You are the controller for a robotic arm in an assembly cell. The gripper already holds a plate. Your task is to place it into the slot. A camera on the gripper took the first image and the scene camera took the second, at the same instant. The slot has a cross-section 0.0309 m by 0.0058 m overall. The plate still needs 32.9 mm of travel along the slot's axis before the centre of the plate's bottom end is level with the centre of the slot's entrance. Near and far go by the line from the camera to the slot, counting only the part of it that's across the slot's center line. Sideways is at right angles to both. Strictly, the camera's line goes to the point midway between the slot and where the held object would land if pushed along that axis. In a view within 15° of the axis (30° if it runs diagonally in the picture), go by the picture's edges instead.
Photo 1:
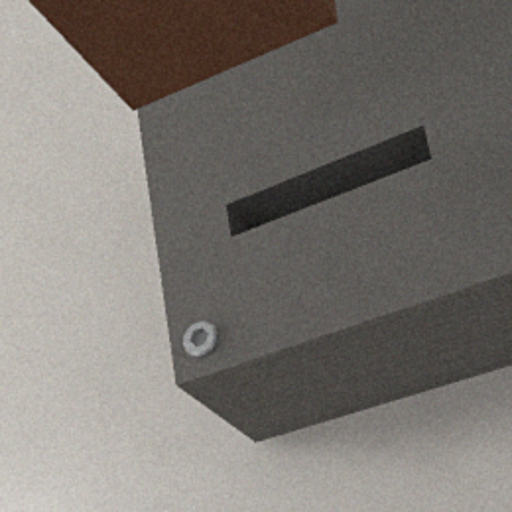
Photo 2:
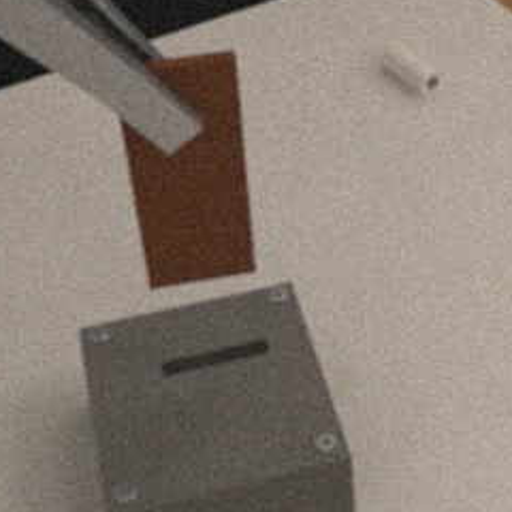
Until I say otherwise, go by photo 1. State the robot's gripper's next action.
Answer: Swing the plate's top 3° toward the viewer, pivoting on its tip. Roll it 3° anticlockwise, as seen from its top. Shift the plate 1.1 mm toward the viewer. Then slide it straight in.
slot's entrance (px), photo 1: (324, 182)
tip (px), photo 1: (230, 58)
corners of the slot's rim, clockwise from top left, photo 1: (225, 204), (423, 124), (431, 159), (231, 237)
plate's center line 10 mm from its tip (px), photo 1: (194, 12)
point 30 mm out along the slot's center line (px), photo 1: (241, 77)
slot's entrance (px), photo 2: (215, 357)
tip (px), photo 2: (202, 277)
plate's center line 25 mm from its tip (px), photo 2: (193, 208)
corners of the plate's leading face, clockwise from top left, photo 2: (148, 281), (254, 263), (256, 272), (150, 290)
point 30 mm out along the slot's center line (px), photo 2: (203, 281)
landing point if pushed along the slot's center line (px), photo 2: (216, 360)
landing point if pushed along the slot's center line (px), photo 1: (322, 176)
